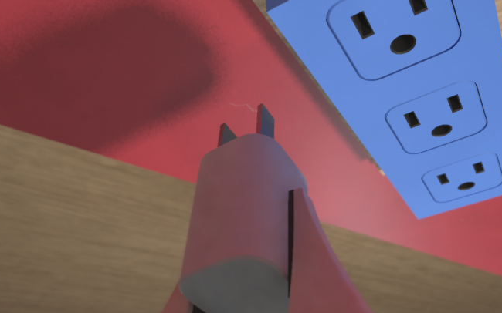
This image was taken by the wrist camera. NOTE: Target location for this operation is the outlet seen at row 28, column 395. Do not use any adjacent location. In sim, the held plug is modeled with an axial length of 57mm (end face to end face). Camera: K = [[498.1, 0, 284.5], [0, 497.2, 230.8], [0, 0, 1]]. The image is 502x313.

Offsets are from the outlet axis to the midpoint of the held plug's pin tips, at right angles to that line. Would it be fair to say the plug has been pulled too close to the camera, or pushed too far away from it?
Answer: pushed

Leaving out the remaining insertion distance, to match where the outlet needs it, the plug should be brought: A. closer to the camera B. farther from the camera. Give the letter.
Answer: A

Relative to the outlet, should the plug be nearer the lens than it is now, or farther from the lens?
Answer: Nearer

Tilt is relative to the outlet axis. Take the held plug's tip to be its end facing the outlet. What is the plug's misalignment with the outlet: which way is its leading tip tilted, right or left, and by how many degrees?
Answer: Right, 3 degrees

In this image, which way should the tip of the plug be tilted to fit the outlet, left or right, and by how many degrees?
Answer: Left, 3 degrees

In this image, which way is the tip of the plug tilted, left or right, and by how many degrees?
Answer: Right, 3 degrees

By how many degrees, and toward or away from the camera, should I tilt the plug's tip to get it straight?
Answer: 16 degrees, toward the camera.

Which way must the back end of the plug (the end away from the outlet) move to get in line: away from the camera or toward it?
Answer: Away from the camera

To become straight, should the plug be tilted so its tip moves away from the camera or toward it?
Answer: It should be tilted so its tip moves toward the camera.

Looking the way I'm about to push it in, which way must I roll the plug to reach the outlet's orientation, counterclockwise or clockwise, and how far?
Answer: Clockwise, 2°.

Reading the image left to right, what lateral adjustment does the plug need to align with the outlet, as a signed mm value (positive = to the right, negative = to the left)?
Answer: +39.3 mm

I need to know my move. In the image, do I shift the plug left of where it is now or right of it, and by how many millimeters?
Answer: Right of it, 39.3 mm

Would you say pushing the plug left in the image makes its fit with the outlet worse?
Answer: Yes
